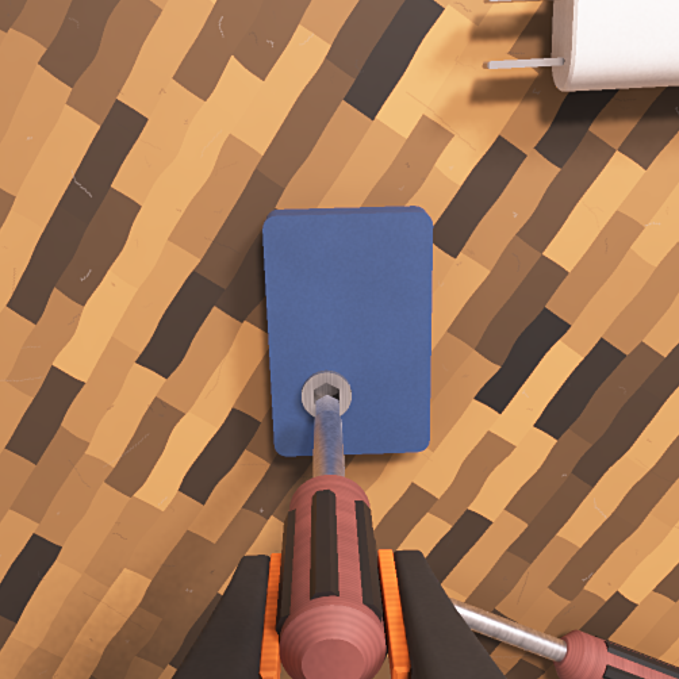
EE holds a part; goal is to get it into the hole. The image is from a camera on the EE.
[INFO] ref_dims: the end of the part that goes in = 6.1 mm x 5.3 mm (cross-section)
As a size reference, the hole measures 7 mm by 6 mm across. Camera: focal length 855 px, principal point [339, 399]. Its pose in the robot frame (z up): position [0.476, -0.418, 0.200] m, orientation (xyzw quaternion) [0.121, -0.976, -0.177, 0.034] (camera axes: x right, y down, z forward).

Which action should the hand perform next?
It's lined up and straight, so guide it straight in.
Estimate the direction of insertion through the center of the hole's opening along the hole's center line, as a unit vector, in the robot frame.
[0.00, 0.00, -1.00]
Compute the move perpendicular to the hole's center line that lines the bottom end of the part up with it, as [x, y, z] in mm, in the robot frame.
[0.1, 0.1, 0.0]
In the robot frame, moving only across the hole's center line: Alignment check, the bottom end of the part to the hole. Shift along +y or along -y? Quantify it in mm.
+y, 0.1 mm
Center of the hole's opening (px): [326, 396]
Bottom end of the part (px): [327, 406]
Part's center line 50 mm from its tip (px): [329, 511]
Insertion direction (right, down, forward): [-0.02, -0.35, 0.93]
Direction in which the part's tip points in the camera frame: [-0.02, -0.36, 0.93]
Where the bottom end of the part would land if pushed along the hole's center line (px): [327, 396]
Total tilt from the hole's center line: 0°
